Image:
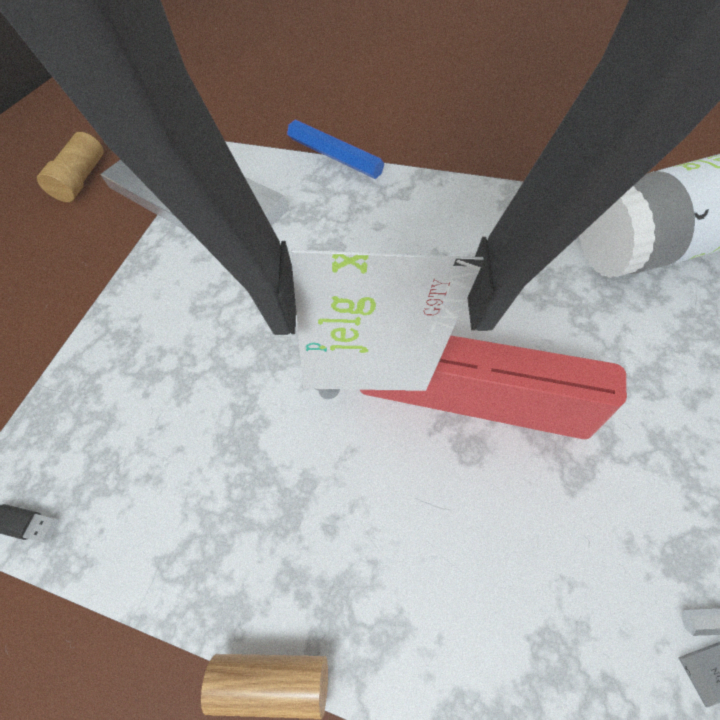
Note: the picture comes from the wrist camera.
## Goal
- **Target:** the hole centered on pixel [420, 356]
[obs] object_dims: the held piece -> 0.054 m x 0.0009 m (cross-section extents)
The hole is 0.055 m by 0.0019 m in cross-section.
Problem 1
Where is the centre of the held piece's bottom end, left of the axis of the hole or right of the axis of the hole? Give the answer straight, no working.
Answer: left
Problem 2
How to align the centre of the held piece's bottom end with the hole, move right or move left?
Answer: right
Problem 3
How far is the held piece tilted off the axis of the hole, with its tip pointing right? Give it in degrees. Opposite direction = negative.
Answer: -9
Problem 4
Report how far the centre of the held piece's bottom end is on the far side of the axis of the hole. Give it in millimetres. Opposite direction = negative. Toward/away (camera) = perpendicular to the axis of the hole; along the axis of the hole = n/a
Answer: -23
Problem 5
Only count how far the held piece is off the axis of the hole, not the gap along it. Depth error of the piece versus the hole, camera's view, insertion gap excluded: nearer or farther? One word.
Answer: nearer
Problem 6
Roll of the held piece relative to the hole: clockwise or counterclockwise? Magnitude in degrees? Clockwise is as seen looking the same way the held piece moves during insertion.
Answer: counterclockwise, 16°
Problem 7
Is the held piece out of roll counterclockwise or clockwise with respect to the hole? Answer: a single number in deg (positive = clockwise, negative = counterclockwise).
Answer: -16
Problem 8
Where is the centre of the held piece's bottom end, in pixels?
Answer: (364, 388)
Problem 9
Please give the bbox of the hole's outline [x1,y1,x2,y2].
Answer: [367, 345, 476, 368]
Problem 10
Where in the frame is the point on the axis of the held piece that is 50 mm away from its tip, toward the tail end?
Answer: (376, 325)
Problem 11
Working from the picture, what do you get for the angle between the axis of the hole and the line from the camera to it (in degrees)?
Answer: 30°
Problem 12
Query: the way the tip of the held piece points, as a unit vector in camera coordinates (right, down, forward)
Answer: [-0.08, 0.50, 0.86]
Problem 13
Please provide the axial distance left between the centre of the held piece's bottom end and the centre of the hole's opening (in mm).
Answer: 16 mm
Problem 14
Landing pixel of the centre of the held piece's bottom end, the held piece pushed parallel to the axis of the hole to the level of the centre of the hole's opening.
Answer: (367, 403)
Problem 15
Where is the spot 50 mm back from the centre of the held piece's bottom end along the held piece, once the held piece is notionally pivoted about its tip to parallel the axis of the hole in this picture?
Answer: (352, 326)
